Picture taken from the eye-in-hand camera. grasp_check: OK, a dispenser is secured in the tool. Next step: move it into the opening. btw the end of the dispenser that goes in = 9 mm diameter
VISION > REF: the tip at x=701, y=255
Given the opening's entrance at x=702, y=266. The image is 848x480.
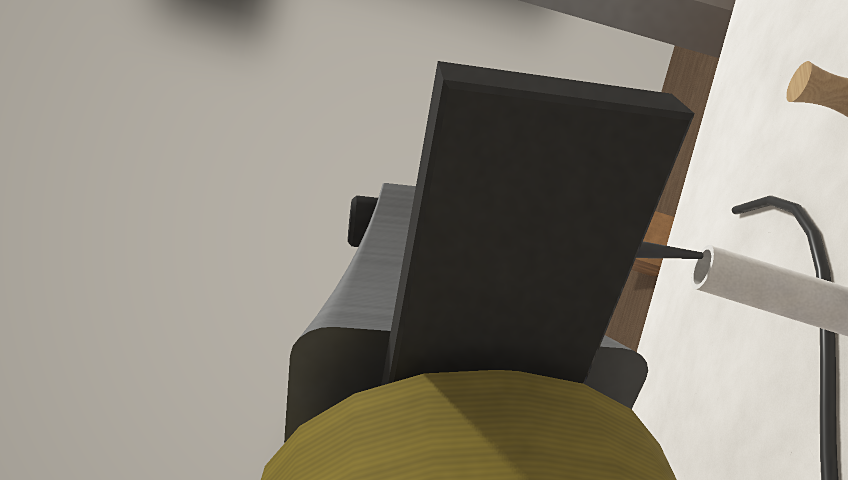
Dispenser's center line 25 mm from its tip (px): x=611, y=246
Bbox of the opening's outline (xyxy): [693, 249, 711, 284]
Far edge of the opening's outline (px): x=695, y=264
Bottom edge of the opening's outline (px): x=696, y=284
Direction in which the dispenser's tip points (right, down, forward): [0.98, 0.10, 0.15]
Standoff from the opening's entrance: 1.7 mm
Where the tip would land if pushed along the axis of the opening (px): x=707, y=257
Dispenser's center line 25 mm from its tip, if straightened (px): x=608, y=226
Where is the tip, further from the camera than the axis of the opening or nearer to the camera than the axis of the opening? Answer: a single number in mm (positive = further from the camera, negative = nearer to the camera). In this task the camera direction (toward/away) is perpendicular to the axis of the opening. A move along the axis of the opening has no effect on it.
-1.6
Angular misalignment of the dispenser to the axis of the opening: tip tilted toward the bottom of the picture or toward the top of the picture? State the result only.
Up
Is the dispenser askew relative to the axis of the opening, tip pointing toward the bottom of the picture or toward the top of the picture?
Up
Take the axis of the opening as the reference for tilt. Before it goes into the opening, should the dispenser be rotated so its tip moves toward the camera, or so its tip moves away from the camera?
It should be rotated so its tip moves toward the camera.
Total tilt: 17 degrees
